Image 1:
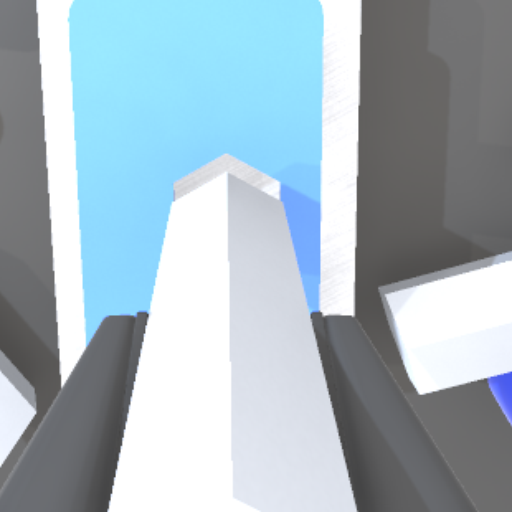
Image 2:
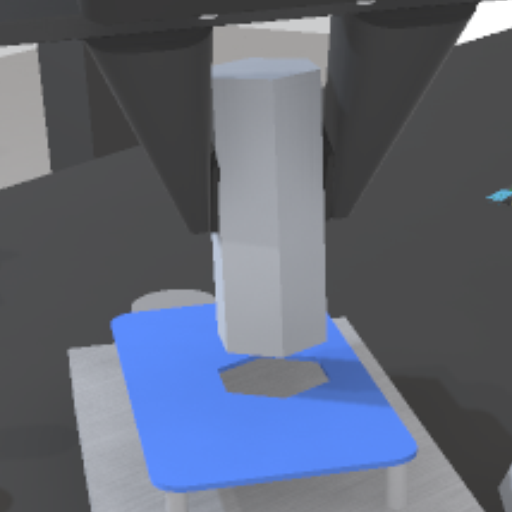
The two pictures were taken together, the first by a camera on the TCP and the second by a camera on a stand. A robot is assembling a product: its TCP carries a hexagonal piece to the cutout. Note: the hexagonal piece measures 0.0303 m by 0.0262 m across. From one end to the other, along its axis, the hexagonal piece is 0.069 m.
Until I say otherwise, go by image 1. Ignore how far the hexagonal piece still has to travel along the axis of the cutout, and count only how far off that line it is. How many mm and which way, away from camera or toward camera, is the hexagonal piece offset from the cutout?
0.7 mm toward the camera.
